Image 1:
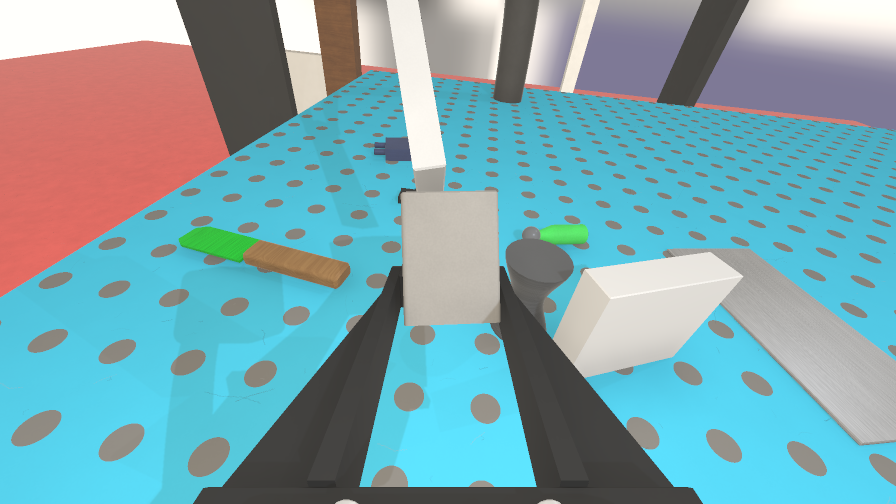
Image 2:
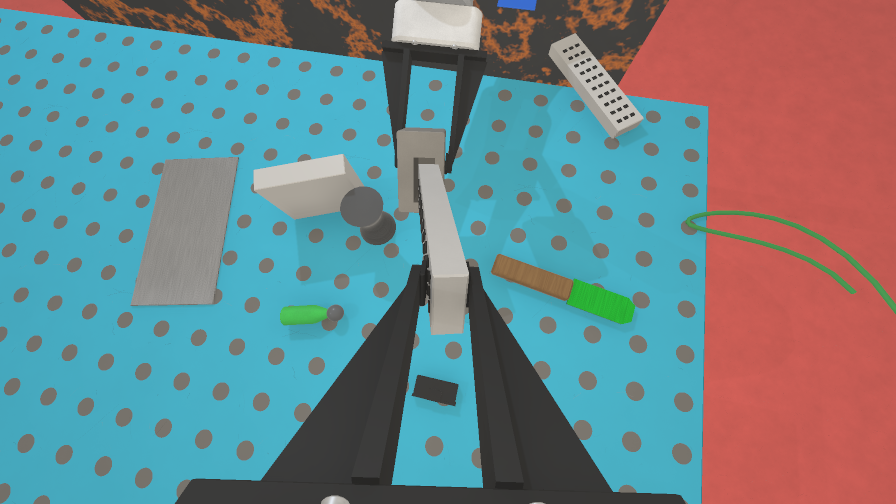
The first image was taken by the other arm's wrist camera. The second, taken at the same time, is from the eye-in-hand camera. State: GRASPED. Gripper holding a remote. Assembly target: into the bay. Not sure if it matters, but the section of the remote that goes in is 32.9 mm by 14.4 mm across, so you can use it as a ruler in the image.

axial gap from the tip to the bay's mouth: 11 mm
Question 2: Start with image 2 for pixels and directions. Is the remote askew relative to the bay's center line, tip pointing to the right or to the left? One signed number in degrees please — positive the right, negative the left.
-7
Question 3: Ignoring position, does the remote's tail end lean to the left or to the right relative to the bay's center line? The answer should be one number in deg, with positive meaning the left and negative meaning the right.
-7
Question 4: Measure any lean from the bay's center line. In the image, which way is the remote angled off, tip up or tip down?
Tip up
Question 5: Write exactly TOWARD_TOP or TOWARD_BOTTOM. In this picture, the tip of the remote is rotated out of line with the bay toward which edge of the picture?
TOWARD_TOP
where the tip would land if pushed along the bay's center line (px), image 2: (429, 182)
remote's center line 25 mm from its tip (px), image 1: (422, 133)
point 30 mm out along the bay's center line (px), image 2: (420, 189)
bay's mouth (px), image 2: (424, 180)
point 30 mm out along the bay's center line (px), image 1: (437, 140)
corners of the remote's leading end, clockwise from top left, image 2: (419, 164), (437, 164), (436, 204), (419, 204)
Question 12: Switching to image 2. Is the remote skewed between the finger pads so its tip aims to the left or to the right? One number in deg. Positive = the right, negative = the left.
-7
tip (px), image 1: (430, 182)
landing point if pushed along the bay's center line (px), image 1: (430, 204)
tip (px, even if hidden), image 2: (428, 185)
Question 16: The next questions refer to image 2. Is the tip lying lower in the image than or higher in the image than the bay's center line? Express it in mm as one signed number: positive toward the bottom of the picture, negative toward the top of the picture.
+1
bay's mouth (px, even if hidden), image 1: (439, 204)
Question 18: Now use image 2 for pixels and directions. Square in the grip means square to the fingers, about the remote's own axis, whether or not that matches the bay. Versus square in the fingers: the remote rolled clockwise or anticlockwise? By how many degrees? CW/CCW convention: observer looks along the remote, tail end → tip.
1 deg clockwise
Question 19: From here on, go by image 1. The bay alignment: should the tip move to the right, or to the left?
right
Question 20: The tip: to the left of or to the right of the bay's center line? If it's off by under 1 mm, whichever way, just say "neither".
left
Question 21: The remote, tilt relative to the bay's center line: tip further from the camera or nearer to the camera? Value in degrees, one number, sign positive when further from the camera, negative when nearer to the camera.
-9
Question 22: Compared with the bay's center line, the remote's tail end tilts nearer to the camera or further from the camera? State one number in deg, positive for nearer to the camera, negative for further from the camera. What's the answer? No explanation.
-9
